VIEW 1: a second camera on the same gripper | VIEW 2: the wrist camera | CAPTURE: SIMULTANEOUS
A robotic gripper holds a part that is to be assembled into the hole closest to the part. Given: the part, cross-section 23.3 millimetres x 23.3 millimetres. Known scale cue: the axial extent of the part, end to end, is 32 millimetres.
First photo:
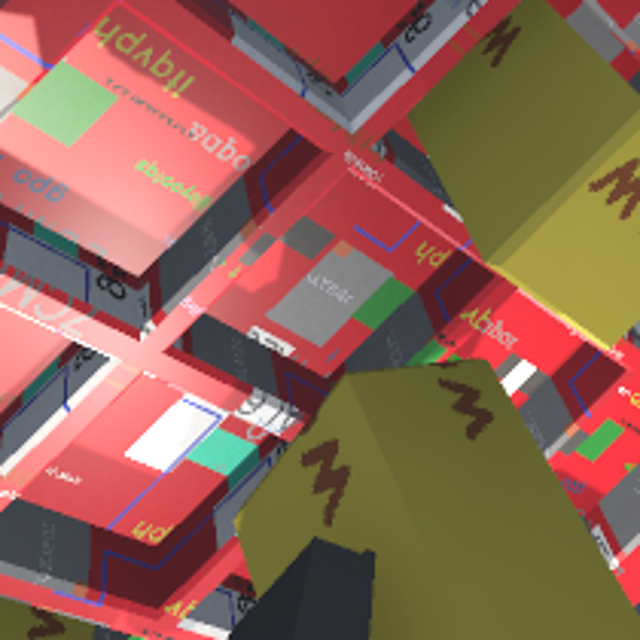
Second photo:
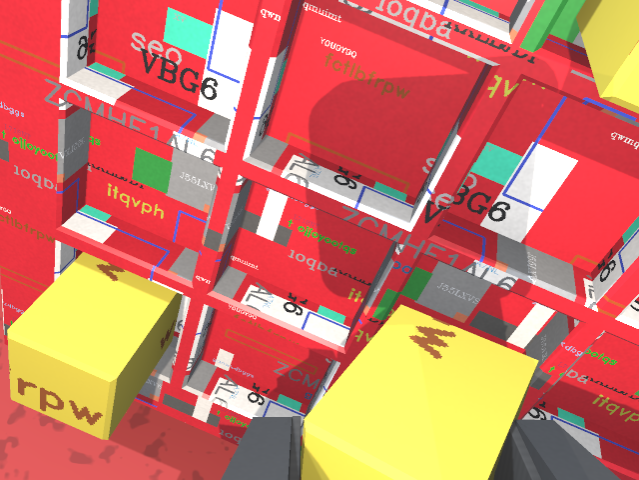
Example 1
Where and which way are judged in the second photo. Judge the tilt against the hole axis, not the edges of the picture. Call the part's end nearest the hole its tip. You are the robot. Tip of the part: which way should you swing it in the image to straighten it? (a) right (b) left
b
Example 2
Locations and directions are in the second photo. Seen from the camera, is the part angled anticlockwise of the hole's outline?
Yes
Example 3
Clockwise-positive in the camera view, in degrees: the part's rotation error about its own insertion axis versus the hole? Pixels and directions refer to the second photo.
-16°
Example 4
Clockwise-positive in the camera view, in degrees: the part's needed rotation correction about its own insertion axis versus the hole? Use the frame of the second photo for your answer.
16°
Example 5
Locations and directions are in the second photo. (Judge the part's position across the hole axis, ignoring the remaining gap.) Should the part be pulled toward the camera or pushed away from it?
pushed
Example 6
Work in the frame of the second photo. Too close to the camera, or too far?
Too close.
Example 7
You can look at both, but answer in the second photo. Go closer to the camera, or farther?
Farther.
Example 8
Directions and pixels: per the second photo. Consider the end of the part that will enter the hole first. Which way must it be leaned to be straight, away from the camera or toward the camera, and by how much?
Toward the camera, 8°
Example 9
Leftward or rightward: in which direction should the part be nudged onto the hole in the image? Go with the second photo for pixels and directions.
Rightward
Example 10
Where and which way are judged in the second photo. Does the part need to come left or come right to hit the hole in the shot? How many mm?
Right, 0.9 mm
